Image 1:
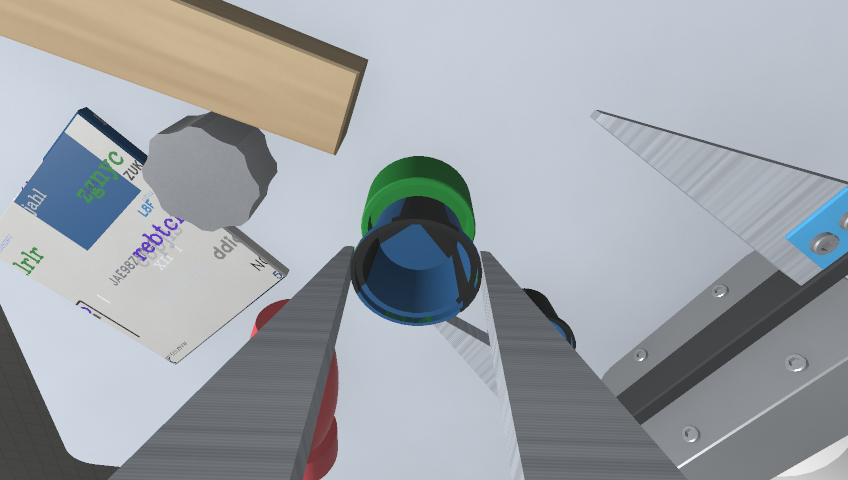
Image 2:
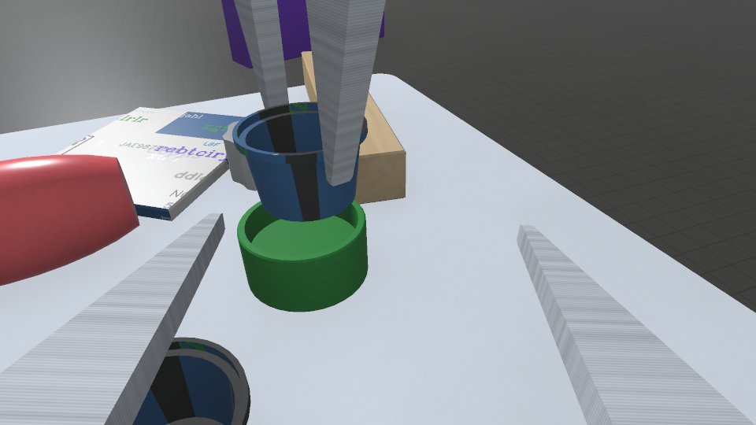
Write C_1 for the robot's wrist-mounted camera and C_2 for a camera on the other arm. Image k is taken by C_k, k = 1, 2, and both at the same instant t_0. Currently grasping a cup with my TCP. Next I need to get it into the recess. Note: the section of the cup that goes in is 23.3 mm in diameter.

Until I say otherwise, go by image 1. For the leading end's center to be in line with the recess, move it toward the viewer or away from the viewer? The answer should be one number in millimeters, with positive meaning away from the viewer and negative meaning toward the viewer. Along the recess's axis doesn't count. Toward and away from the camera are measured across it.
+2.6
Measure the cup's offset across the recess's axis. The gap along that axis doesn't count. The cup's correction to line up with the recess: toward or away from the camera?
Away
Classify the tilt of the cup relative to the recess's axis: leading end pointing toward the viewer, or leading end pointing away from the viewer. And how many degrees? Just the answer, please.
0.3 degrees away
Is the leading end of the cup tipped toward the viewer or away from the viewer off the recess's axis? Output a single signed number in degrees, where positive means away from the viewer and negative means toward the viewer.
+0.3
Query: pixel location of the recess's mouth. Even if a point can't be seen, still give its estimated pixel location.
(418, 231)
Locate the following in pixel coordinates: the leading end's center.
(418, 235)
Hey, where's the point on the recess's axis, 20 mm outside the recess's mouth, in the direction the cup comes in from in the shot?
(416, 272)
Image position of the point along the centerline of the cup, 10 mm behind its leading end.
(417, 255)
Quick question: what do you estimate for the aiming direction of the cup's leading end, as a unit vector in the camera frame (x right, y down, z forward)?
[0.02, -0.53, 0.85]
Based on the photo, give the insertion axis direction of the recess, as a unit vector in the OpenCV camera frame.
[0.01, -0.53, 0.85]
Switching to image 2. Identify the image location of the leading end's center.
(308, 195)
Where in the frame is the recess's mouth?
(302, 220)
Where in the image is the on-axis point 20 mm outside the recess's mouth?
(292, 149)
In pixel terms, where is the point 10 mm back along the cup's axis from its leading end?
(304, 159)
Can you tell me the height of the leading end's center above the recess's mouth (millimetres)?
6.6
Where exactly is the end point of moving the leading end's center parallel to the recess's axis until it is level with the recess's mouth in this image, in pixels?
(311, 217)
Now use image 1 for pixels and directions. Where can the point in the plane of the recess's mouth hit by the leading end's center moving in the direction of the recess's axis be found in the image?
(418, 223)
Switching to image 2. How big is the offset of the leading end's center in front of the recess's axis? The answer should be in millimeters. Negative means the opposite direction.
-0.9
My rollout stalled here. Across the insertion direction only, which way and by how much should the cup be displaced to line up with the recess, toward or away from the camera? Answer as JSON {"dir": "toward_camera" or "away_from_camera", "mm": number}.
{"dir": "toward_camera", "mm": 0.9}
